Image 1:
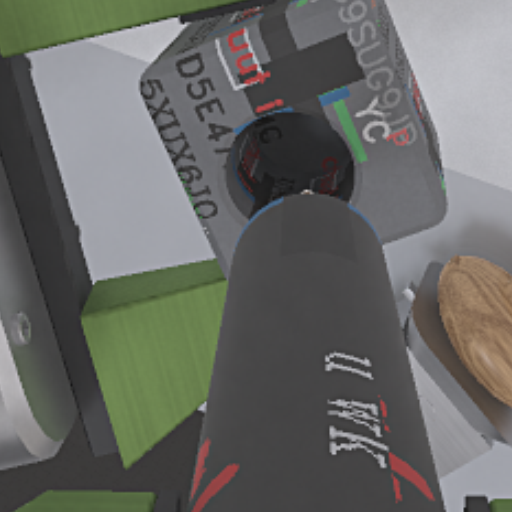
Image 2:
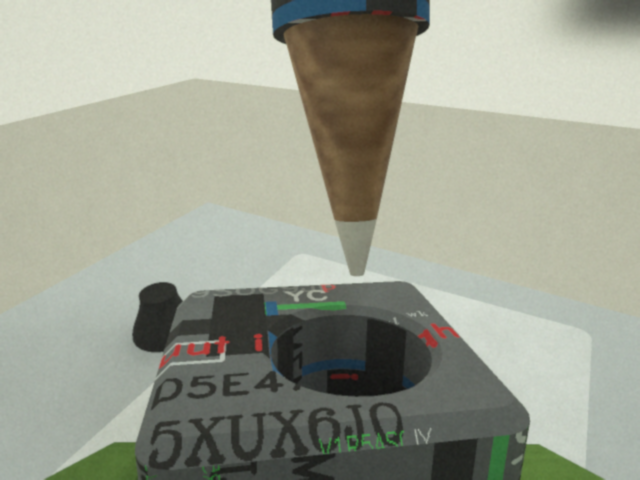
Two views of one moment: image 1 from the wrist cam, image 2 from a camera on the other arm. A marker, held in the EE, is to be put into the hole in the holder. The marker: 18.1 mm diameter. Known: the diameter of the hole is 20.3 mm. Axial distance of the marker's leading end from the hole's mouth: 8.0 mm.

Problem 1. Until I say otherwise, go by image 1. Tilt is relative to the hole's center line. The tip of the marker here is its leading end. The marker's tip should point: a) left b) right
b
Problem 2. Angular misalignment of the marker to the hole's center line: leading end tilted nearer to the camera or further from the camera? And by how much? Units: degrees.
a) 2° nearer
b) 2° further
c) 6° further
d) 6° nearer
c
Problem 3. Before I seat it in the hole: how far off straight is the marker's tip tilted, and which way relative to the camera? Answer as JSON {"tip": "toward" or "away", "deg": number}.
{"tip": "away", "deg": 6}
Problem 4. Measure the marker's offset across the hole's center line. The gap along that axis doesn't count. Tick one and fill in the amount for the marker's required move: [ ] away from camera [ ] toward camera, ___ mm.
Away from camera, 1 mm
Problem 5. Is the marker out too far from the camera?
No
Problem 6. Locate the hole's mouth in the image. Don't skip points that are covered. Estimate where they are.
[289, 177]
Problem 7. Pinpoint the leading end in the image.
[306, 196]
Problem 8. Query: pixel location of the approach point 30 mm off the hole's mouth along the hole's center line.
[266, 259]
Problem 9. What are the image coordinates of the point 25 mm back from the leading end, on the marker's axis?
[308, 254]
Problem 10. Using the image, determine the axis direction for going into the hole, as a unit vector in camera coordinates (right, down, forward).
[0.05, -0.26, 0.96]
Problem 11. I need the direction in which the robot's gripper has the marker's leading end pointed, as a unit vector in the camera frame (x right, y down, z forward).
[-0.04, -0.18, 0.98]
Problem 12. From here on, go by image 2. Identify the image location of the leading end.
[357, 274]
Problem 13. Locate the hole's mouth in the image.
[350, 342]
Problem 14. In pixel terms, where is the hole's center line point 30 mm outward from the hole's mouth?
[360, 95]
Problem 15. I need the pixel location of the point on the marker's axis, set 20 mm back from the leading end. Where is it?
[352, 114]
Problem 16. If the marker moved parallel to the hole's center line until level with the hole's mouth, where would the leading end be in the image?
[354, 330]
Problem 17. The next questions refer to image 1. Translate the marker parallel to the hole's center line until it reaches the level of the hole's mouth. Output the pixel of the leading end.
[310, 177]
